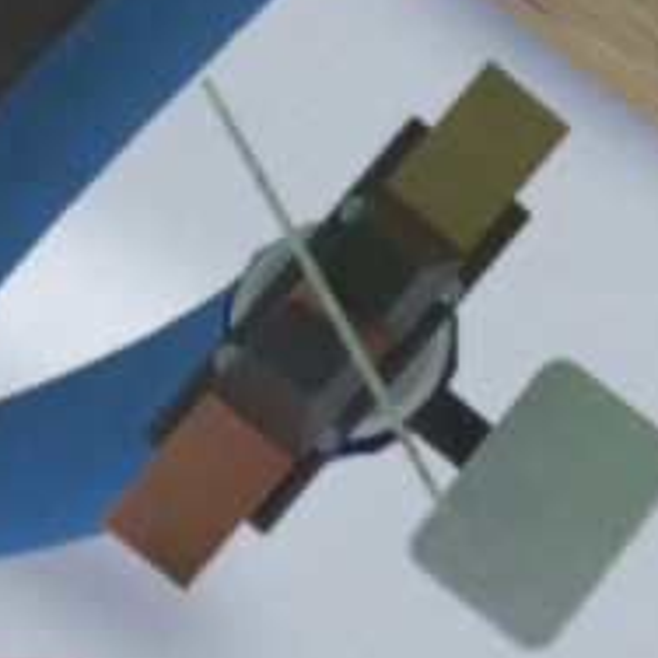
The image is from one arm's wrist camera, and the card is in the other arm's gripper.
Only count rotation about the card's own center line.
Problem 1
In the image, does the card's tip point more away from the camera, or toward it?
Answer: toward
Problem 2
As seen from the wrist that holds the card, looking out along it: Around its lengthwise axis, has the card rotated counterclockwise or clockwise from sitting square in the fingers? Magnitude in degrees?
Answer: 21.3 deg counterclockwise
